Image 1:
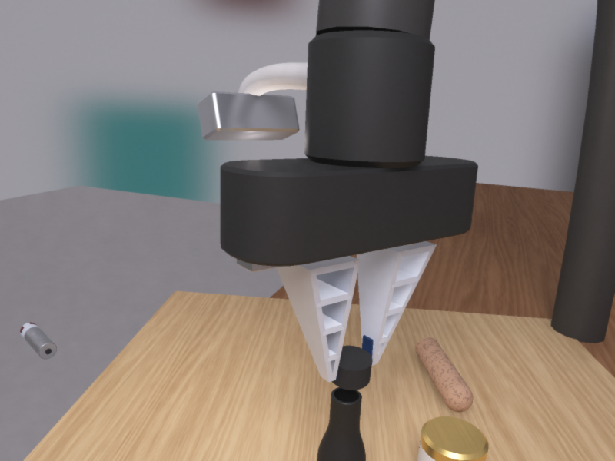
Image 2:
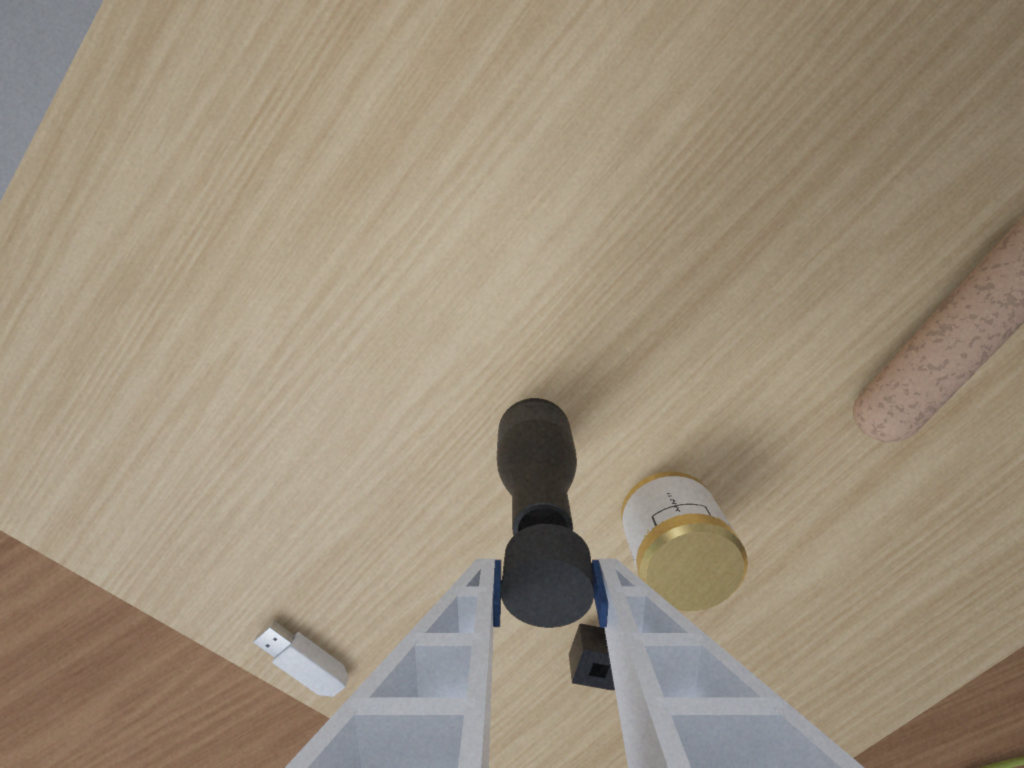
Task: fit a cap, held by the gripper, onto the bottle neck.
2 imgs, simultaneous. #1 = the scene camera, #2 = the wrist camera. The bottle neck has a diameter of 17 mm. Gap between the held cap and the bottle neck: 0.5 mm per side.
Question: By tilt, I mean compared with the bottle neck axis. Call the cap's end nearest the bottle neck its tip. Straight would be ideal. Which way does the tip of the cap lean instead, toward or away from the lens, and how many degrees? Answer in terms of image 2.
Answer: Toward the lens, 5°

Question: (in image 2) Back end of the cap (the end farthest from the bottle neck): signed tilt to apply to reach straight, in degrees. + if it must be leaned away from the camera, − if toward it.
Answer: -5°

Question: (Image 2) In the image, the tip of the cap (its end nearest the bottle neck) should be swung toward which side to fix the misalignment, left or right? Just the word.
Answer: left

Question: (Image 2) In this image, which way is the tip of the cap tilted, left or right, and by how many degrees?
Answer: Right, 4 degrees

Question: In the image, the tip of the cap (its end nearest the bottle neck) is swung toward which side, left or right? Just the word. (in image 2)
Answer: right
